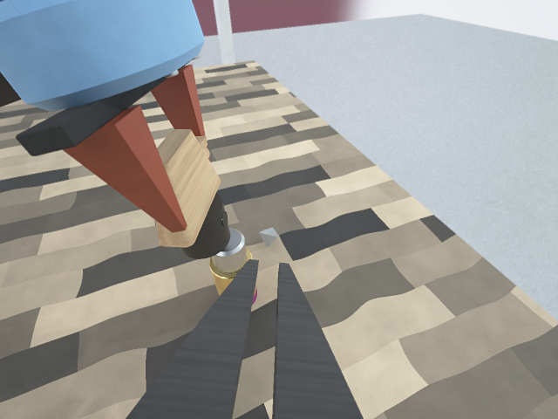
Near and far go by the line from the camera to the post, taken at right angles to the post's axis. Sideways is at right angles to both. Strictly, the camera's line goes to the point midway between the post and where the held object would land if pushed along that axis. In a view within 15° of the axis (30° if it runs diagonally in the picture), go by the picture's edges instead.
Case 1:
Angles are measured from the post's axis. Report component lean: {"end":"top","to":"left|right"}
{"end":"top","to":"left"}

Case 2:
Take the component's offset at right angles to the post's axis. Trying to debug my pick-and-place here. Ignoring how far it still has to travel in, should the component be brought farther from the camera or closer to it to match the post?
Farther

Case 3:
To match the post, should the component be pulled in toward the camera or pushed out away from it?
Pushed out

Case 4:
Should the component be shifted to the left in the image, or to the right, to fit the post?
It should be shifted to the right.

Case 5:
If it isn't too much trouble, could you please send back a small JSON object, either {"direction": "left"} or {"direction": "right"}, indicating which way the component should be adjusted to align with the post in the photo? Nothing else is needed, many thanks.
{"direction": "right"}

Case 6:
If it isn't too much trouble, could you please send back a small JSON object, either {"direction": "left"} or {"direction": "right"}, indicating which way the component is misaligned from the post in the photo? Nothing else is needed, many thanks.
{"direction": "left"}
